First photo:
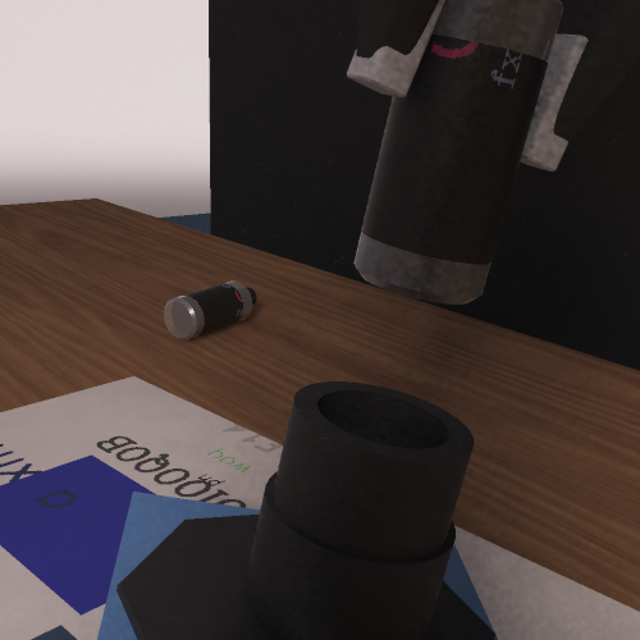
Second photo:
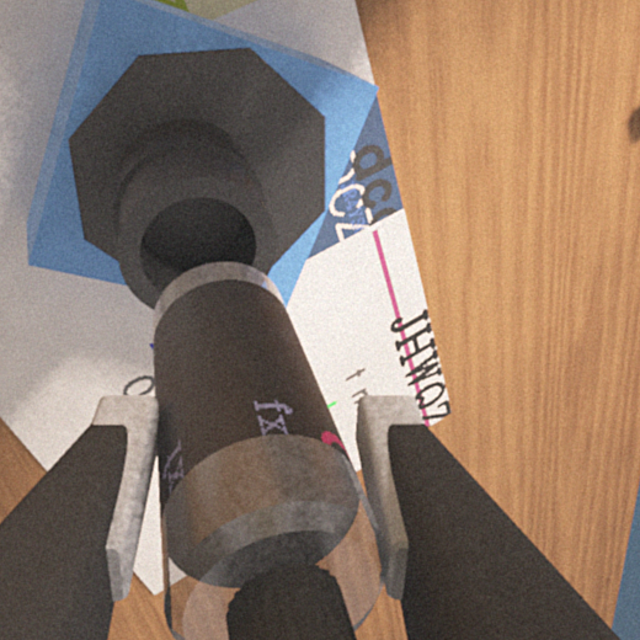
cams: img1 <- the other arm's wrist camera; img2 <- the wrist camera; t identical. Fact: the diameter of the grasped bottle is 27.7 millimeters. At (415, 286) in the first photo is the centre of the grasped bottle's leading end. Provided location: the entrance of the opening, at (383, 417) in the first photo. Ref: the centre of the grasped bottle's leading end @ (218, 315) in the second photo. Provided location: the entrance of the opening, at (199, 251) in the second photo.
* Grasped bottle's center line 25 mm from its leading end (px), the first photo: (445, 169)
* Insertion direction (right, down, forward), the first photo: [-0.21, 0.93, 0.29]
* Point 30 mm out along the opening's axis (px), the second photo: (212, 315)
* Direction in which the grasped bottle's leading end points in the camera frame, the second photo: [-0.19, -0.34, 0.92]
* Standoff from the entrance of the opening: 31 mm
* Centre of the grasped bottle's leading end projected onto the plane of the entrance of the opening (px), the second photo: (203, 248)
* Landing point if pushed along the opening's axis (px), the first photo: (381, 418)

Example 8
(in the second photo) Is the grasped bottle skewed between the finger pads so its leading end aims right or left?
Left

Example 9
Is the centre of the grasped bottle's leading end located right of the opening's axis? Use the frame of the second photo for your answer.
Yes

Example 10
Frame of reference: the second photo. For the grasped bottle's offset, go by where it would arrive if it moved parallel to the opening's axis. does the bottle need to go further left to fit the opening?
yes
